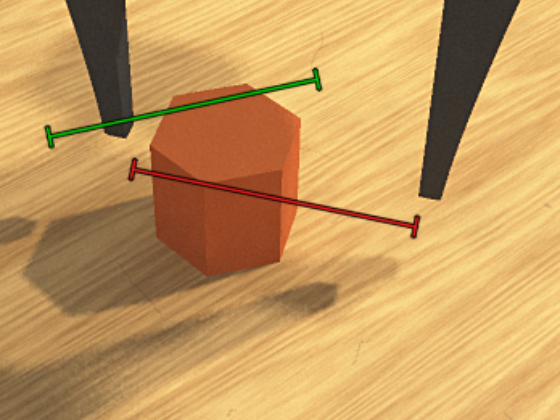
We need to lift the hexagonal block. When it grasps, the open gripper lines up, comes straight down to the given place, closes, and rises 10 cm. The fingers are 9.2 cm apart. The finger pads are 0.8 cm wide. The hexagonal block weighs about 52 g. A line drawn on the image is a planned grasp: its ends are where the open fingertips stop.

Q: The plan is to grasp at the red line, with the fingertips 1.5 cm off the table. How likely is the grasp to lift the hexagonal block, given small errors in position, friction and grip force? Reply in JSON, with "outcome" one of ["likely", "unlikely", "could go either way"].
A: {"outcome": "likely"}
